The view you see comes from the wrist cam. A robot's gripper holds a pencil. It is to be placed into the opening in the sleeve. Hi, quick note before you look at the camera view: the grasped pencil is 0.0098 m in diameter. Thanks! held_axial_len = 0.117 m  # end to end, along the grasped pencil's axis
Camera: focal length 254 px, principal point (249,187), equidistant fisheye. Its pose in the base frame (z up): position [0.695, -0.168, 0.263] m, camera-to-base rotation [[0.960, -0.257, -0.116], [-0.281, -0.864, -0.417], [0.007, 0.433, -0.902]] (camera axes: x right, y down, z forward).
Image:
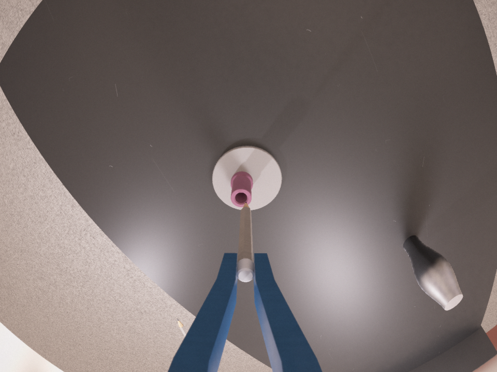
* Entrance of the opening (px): (241,198)
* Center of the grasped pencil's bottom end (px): (246,202)
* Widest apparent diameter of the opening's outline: 12 px
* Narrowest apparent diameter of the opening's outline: 11 px
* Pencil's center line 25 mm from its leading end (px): (246,212)
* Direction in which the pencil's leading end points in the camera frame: [-0.01, -0.29, 0.96]
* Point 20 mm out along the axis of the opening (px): (240,208)
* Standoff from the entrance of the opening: 3 mm
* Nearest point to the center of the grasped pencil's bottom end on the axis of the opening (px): (241,199)
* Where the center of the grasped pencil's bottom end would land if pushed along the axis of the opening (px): (246,200)

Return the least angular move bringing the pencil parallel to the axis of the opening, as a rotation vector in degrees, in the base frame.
[8, -2, 0]

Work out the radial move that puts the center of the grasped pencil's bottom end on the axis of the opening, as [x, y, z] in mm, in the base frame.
[-3.9, 3.9, 0.0]

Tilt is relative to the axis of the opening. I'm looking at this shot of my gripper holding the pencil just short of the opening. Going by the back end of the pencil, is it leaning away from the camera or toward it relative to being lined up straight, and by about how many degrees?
Toward the camera, 8°

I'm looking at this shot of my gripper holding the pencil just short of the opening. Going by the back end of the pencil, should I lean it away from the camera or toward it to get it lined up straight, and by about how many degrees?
Away from the camera, 8°

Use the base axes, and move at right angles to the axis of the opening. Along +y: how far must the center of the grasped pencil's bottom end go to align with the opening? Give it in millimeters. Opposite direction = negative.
4

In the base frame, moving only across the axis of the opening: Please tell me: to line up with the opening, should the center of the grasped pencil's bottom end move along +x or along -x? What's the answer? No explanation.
-x
